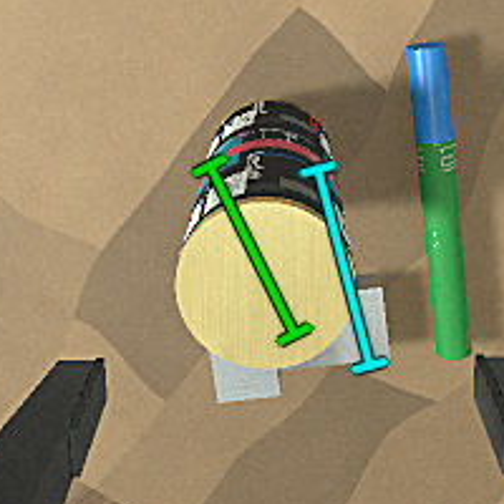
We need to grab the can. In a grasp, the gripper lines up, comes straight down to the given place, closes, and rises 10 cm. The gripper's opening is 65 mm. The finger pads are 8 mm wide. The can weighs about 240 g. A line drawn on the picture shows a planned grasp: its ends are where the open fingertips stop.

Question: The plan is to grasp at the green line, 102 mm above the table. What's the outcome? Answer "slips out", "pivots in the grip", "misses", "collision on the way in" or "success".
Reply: success
